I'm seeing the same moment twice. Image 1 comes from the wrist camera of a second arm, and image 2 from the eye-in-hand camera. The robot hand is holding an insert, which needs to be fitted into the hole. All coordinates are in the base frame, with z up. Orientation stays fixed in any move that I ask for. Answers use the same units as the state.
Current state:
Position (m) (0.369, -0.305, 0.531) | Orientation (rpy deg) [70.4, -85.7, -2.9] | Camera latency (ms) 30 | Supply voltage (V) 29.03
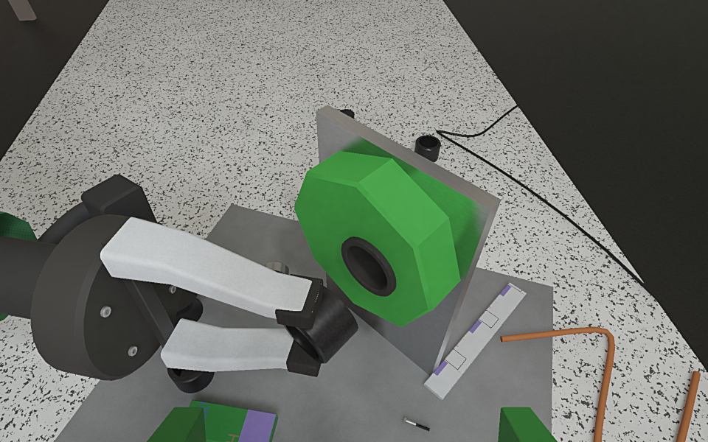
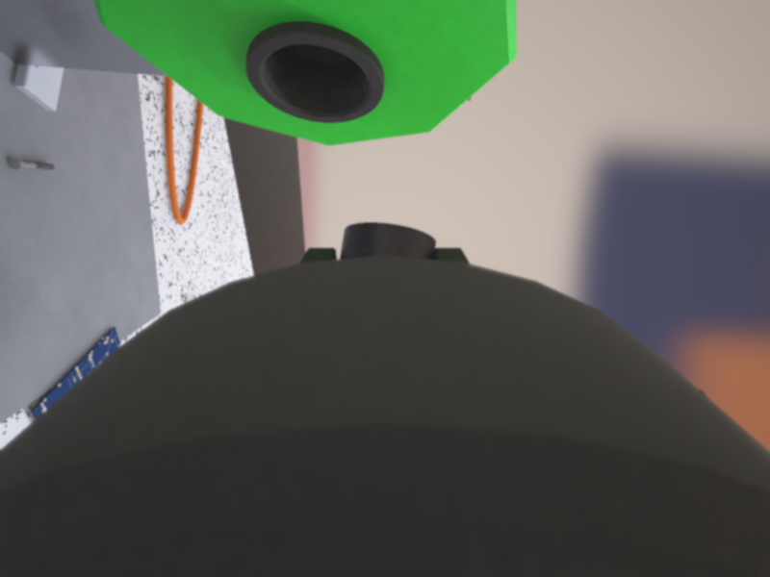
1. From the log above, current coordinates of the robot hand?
(0.369, -0.305, 0.531)
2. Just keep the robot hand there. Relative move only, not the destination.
(0.000, 0.000, 0.000)
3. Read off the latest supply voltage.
29.03 V
